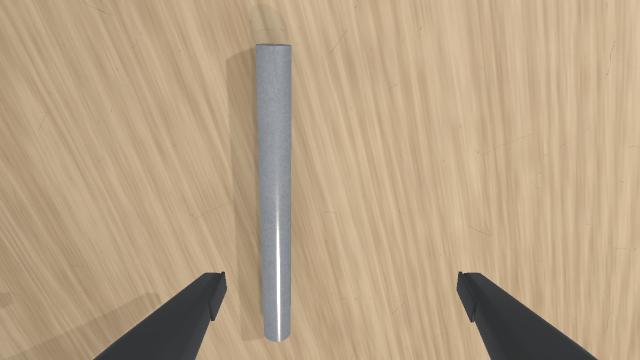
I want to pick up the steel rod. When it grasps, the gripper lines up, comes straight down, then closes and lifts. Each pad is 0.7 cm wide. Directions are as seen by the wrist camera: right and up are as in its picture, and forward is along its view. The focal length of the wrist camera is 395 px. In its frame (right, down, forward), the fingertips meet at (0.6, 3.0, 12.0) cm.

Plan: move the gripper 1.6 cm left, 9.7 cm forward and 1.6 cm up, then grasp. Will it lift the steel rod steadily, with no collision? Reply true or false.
true
